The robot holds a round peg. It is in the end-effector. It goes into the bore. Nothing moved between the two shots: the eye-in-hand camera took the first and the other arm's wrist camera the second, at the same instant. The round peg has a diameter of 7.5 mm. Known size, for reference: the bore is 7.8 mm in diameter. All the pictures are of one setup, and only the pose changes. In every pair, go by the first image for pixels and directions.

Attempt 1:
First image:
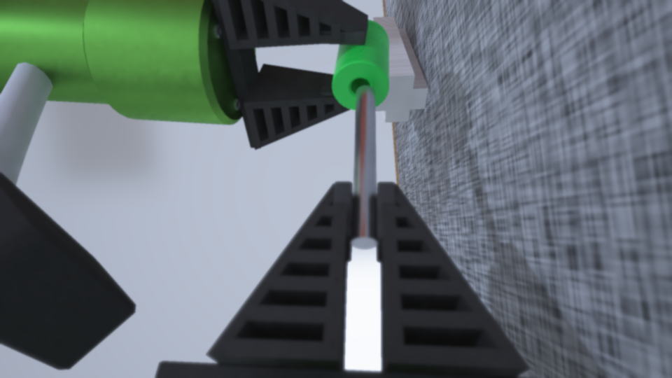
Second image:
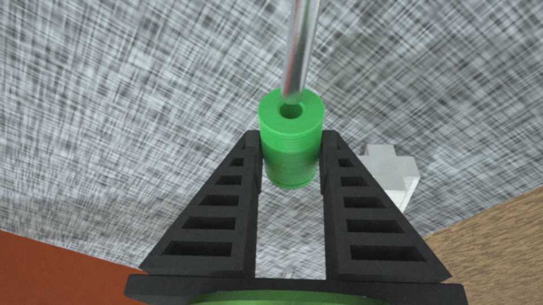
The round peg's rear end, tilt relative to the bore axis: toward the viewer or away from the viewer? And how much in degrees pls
Away, 7°
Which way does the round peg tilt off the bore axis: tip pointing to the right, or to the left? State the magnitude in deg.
Left, 2°
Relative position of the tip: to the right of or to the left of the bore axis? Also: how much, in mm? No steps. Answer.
Right, 2.2 mm
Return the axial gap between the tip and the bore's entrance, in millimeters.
3.4 mm

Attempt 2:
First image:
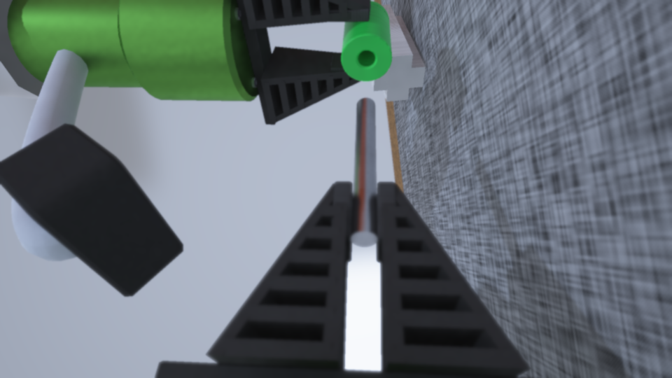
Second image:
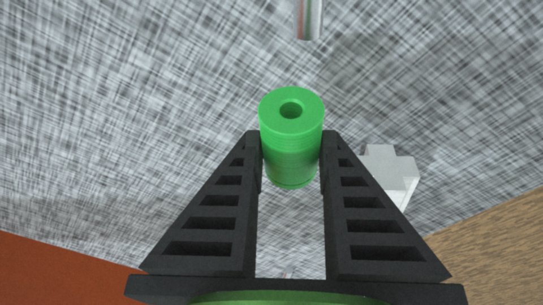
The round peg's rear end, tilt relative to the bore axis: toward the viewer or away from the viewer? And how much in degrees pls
0°
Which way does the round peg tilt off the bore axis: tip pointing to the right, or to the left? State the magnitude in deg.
0°
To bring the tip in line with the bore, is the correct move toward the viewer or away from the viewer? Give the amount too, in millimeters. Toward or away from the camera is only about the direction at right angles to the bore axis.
Toward, 4.3 mm
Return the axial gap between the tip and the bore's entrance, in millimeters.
28.6 mm

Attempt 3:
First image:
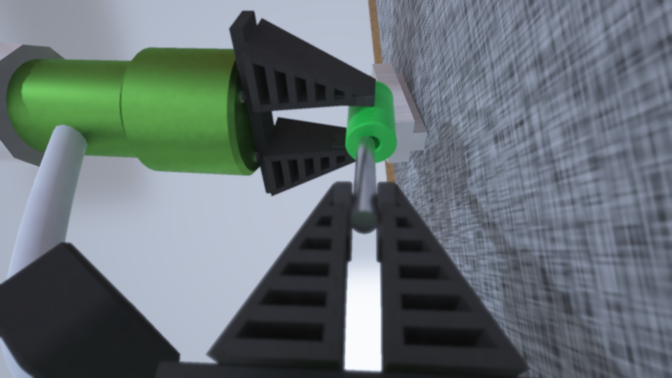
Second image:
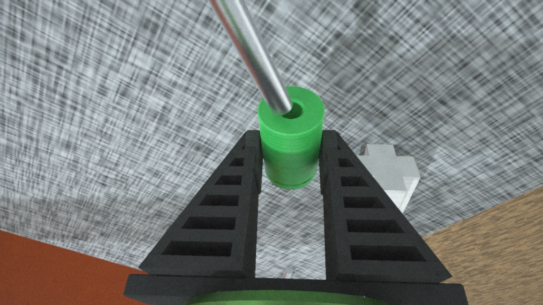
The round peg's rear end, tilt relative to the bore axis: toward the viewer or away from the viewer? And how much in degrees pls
Toward, 19°
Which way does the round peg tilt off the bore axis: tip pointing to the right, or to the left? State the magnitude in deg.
0°
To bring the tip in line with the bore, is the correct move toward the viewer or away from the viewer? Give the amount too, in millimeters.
Away, 2.9 mm
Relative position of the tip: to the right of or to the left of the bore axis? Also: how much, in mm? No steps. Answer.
Left, 2.3 mm
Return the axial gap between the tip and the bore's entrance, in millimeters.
3.5 mm
